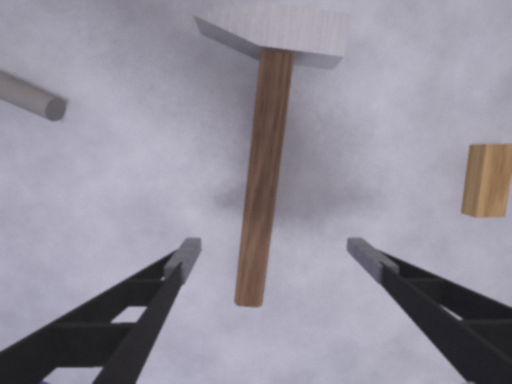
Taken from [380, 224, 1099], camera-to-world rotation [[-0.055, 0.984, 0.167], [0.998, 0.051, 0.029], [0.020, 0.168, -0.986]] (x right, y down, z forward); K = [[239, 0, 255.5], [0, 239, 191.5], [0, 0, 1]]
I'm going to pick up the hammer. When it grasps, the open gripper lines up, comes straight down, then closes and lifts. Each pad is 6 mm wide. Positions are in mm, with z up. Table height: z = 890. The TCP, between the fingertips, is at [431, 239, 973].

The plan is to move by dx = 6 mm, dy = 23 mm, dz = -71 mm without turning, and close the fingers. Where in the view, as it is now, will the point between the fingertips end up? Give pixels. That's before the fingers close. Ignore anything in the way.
[292, 220]

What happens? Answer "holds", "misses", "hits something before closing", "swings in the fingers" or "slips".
hits something before closing
